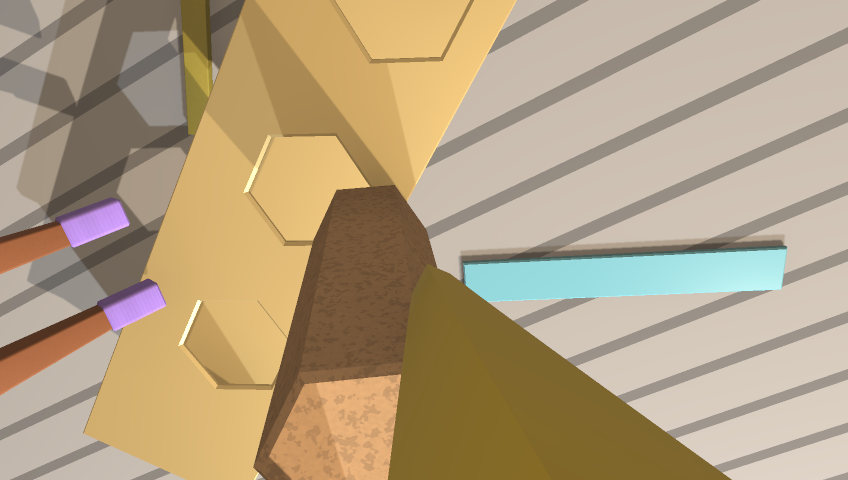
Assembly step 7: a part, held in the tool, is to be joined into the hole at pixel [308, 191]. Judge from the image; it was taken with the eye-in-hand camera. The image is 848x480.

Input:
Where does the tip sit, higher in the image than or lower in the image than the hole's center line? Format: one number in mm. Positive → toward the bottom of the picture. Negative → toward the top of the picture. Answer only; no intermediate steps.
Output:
11.8
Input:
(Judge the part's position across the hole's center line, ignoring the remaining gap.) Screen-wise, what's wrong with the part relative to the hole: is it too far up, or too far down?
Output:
It's too far down on the screen.
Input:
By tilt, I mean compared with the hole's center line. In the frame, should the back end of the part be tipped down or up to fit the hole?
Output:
down
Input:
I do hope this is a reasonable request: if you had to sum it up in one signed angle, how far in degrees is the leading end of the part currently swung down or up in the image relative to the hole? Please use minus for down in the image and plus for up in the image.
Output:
-3°
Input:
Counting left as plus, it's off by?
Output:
-19.5 mm
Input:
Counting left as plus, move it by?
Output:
19.5 mm
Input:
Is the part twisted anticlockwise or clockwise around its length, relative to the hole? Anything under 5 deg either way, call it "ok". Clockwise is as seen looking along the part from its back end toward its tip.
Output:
ok
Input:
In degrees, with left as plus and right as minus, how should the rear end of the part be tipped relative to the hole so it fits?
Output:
+9°
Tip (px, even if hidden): (370, 233)
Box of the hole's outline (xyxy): [249, 136, 368, 242]
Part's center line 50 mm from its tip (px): (370, 302)
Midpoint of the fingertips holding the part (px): (382, 371)
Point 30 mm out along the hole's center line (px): (279, 225)
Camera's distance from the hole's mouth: 19.2 cm
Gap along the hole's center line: 3.8 mm
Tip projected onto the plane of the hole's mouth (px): (372, 229)
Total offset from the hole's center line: 22.8 mm
